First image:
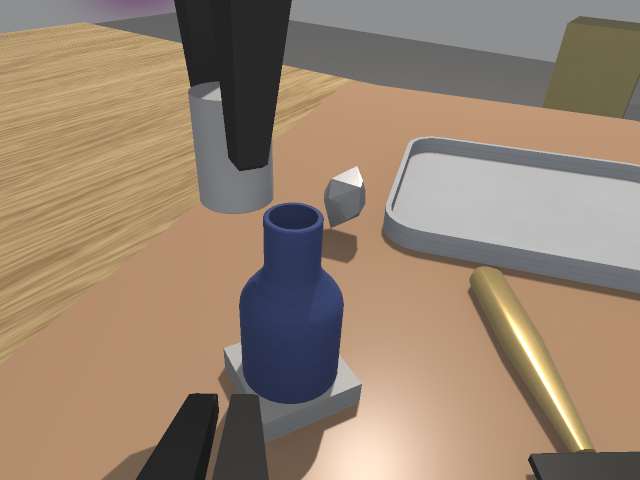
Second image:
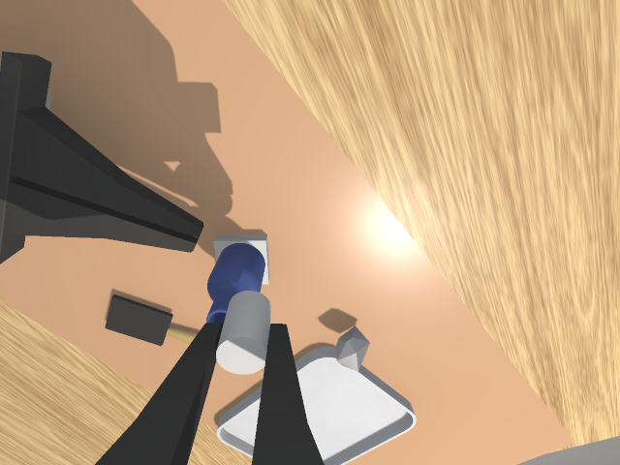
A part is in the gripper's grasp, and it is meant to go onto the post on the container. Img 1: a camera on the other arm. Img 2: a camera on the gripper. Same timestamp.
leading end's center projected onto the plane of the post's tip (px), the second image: [250, 306]
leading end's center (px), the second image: [250, 307]
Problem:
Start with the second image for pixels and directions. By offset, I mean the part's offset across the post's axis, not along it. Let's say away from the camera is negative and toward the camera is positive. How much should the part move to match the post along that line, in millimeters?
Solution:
-12.7 mm
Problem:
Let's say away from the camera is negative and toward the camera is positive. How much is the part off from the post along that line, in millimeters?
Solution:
+12.7 mm
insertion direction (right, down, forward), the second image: [0.01, -0.44, 0.90]
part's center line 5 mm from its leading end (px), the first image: [236, 179]
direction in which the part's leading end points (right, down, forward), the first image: [-0.01, 0.85, 0.52]
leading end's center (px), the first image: [237, 197]
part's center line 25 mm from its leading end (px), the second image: [242, 353]
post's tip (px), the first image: [293, 216]
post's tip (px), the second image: [222, 322]
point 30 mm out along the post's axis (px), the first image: [296, 88]
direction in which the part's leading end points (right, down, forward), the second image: [-0.04, -0.44, 0.90]
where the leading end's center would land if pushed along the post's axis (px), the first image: [237, 199]
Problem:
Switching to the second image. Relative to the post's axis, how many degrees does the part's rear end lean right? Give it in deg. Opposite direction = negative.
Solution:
2
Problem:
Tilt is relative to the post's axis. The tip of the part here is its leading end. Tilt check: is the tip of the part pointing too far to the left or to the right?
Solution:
left
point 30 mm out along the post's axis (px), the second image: [202, 382]
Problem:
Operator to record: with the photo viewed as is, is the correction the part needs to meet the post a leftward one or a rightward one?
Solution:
Leftward
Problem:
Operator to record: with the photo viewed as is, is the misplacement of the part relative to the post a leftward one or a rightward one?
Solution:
Rightward
